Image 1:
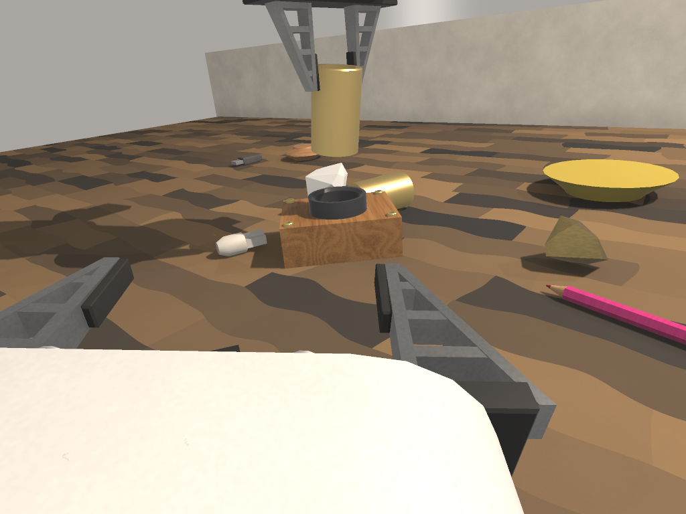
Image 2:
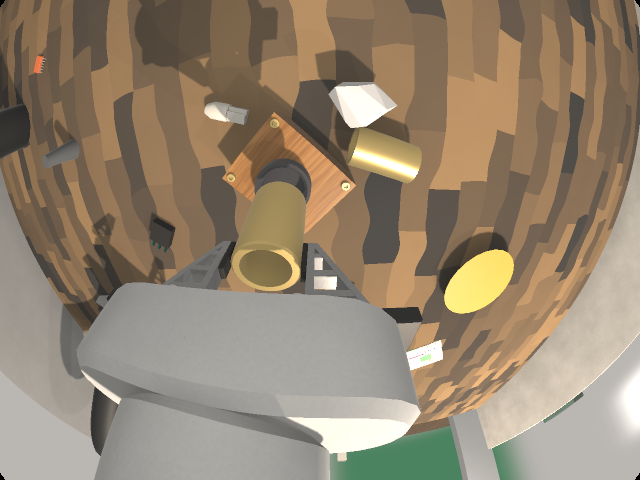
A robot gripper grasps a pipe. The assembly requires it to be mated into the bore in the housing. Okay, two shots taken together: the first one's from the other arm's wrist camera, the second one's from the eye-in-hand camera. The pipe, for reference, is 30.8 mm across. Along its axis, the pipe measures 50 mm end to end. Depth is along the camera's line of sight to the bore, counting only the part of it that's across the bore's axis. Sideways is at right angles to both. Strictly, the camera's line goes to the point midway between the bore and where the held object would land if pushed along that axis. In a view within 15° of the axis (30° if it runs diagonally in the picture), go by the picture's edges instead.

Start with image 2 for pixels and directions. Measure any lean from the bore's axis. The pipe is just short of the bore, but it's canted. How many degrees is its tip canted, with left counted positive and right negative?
+3.4°
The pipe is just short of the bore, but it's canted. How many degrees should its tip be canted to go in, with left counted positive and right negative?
-3.4°
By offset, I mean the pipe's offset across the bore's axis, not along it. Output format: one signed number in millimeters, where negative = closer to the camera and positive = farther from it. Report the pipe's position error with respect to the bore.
-2
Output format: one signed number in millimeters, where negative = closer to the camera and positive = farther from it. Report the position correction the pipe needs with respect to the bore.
2
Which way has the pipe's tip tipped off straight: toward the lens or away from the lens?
Toward the lens, by 7.2°.
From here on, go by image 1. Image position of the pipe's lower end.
(334,150)
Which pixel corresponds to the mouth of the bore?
(337,194)
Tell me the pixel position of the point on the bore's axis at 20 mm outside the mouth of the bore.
(334,164)
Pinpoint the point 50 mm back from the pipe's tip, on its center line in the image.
(336,67)
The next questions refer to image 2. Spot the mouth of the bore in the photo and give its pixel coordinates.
(282,190)
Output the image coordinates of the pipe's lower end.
(279,205)
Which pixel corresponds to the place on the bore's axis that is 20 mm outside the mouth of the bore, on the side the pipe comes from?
(277,201)
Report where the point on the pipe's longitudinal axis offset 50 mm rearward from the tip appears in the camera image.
(265,269)
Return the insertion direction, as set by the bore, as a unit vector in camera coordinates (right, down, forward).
[0.00, -0.53, 0.85]
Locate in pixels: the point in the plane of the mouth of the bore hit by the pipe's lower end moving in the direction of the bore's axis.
(285,188)
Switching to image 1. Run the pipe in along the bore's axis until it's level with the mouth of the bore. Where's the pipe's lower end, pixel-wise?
(338,192)
